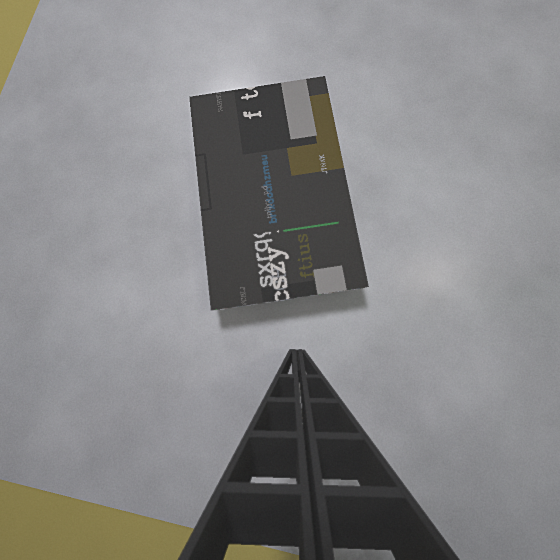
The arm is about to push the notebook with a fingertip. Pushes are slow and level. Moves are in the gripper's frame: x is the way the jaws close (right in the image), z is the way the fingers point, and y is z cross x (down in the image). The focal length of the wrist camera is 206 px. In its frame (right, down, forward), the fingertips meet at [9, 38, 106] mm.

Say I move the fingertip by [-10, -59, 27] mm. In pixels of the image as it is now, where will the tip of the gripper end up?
[278, 232]

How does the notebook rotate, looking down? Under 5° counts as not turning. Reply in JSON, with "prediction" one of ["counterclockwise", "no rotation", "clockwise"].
{"prediction": "no rotation"}

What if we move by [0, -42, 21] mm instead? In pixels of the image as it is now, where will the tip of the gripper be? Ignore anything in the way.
[296, 266]

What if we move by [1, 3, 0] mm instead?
[299, 360]
